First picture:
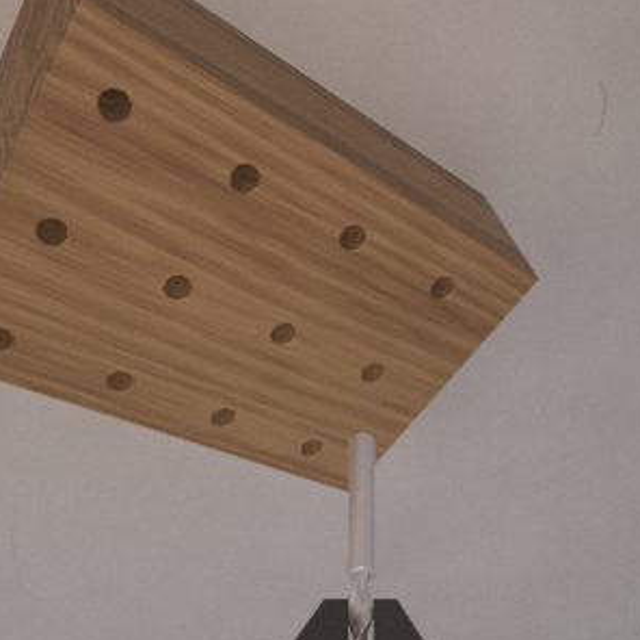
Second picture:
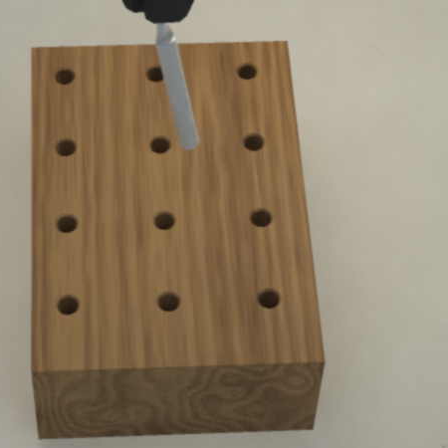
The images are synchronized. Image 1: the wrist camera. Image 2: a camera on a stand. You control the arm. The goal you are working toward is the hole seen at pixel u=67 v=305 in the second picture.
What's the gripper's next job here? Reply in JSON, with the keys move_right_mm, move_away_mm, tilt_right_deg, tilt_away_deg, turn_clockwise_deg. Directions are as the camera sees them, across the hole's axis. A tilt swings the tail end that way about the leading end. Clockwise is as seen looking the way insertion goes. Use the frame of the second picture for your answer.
{"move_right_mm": -27.0, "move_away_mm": -19.3, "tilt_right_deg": 11, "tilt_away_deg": -12, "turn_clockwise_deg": 0}
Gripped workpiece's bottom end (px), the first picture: [362, 440]
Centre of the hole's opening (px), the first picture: [312, 449]
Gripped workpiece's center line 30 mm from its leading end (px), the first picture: [361, 587]
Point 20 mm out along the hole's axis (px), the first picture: [336, 517]
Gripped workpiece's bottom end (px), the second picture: [190, 144]
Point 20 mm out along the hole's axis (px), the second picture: [64, 252]
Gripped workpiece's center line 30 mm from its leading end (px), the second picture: [162, 30]
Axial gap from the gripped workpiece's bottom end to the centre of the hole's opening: 0.032 m
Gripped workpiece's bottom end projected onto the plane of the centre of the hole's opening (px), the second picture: [186, 233]
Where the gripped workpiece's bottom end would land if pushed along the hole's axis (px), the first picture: [314, 322]
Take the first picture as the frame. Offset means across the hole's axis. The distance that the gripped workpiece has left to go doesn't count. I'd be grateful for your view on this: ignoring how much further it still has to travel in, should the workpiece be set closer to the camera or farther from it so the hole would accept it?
farther
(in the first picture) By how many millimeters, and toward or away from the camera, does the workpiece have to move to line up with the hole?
32 mm away from the camera.
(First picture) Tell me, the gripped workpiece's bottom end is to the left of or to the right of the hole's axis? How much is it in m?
Right, 0.010 m
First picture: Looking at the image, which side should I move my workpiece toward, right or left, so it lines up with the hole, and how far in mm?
Left, 10 mm
